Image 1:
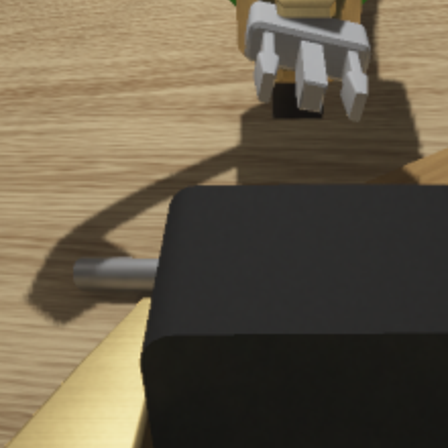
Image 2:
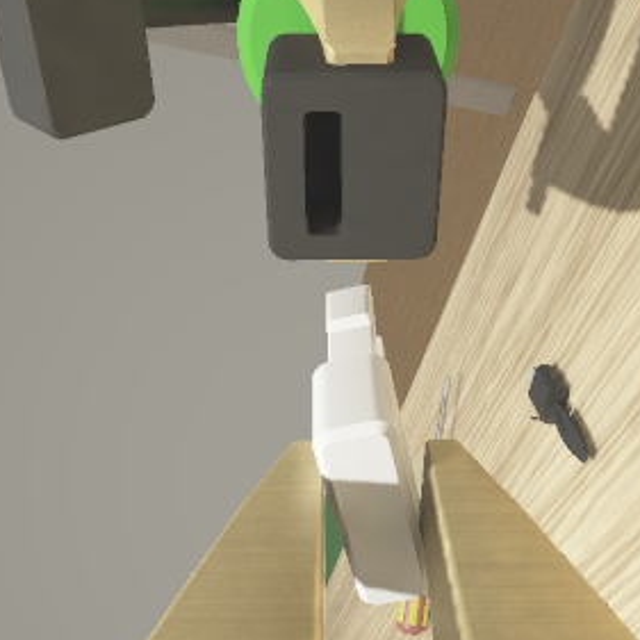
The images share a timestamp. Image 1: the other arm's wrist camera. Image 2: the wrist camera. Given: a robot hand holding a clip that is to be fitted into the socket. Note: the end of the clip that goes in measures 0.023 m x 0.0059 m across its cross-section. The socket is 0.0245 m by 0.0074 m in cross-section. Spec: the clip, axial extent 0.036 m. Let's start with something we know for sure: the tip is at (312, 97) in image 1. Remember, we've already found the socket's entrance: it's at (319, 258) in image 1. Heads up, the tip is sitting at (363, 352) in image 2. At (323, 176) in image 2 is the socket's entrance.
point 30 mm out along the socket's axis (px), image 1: (311, 150)
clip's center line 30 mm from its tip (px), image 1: (306, 41)
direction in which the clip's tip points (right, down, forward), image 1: [0.02, 0.66, -0.75]
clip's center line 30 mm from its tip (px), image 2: (374, 488)
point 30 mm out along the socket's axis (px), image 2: (323, 243)
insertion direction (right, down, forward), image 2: [-0.01, -0.64, 0.77]
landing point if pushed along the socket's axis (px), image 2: (351, 183)
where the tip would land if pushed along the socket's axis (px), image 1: (328, 292)

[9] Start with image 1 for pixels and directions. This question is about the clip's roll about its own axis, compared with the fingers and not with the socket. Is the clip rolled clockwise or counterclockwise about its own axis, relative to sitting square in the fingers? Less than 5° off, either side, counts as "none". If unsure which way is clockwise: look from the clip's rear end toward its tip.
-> counterclockwise

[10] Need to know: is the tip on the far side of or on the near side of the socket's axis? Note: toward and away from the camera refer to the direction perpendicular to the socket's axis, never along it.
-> far side

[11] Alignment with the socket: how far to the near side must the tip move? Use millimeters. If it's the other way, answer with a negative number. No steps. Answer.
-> 5.7

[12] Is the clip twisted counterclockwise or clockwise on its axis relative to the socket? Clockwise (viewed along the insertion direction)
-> counterclockwise

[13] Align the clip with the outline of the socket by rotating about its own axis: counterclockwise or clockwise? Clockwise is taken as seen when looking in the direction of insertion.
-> clockwise

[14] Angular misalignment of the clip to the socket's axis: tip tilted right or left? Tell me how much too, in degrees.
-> right, 0.4°

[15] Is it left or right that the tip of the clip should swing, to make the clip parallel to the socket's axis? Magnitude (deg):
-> left, 0.4°

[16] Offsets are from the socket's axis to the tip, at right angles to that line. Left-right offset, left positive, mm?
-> -0.9 mm

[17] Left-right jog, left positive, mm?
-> 0.9 mm

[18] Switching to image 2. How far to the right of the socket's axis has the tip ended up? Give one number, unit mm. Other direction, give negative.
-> 5.5

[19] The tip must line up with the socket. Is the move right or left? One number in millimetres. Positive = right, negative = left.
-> -5.5
